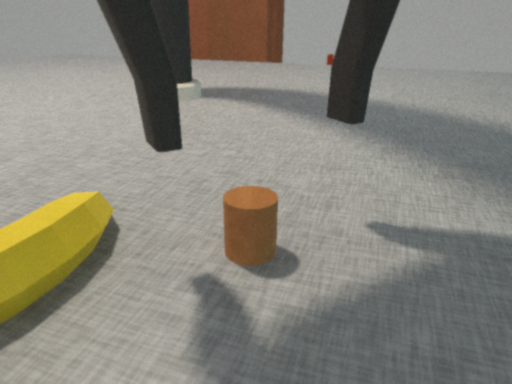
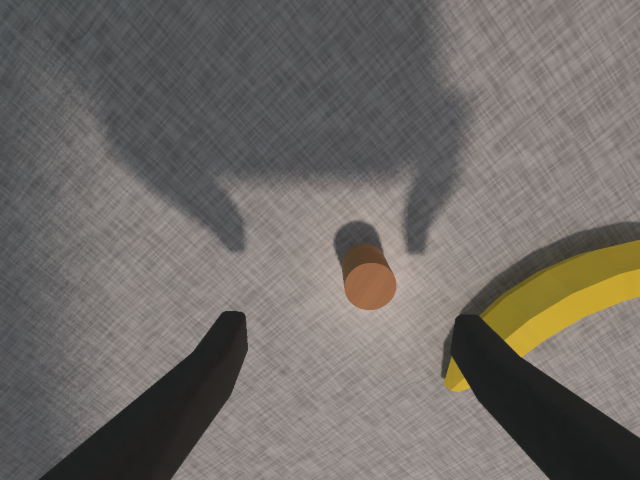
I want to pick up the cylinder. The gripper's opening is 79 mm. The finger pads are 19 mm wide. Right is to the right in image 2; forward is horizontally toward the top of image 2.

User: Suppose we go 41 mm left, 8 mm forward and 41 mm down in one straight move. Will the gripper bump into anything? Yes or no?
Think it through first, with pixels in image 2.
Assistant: Path of the gripper's tip: [349, 334] to [261, 273]
Height above the table: 53 mm to 12 mm
After 38 mm, a finger hits the cylinder at [393, 274].
Answer: Yes
